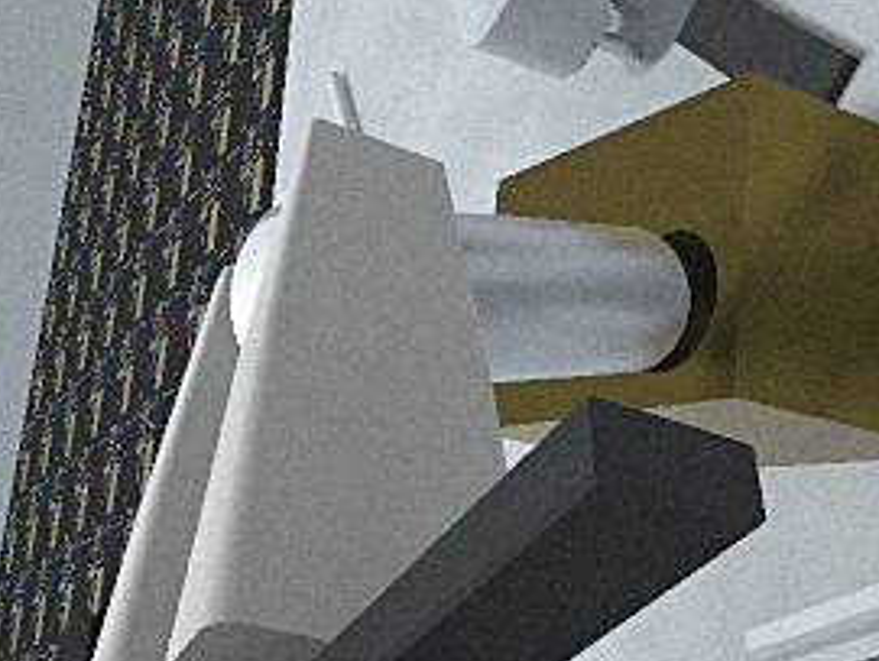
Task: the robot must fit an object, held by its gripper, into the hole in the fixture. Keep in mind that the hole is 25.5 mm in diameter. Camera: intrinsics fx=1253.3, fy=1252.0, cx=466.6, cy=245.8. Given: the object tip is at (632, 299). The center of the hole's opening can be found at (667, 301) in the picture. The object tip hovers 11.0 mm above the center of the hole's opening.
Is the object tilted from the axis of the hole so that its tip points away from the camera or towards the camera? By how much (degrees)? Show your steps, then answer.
If it were straight, the object would be seen about 54° from end-on
It's seen about 33° from end-on
Its tail end leans 54 - 33 = 21° towards the camera, so its tip points away from the camera
So: Away, 21 degrees
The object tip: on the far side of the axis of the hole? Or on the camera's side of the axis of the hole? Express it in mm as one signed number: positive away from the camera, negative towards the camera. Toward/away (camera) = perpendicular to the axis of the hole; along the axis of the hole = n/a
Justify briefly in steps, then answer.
Tip at (632, 299), hole at (667, 301)
Gap along the axis ≈ 11.0 mm
Pushed straight in, it lands at (683, 313)
Its miss has a component of 18.9 px towards the camera
Scale that way ≈ 3.63 px/mm
Offset = 18.9 / 3.63 = 5.2 mm
So: -5.2
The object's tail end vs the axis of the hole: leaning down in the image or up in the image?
Down
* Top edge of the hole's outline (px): (687, 230)
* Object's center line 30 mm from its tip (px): (520, 298)
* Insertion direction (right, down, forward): [0.85, 0.24, 0.47]
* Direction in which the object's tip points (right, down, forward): [0.65, 0.04, 0.76]
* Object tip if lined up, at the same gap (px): (616, 286)
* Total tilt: 23 degrees
